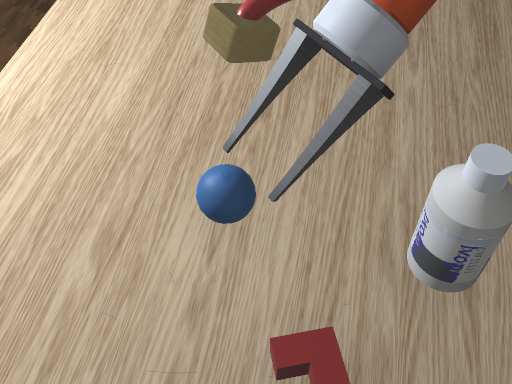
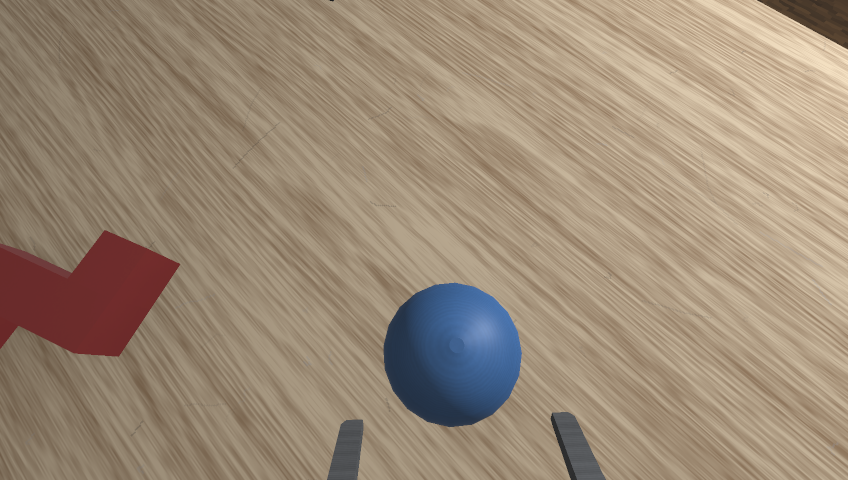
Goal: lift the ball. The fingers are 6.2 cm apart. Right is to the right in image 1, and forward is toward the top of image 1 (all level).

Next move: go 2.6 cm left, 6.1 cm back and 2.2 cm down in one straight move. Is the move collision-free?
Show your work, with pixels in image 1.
Path of the gripper's tip: [247, 174] to [214, 248]
Height above the table: 3.6 cm to 1.4 cm
After 1.6 cm, a finger hits the ball at [218, 168].
Answer: No
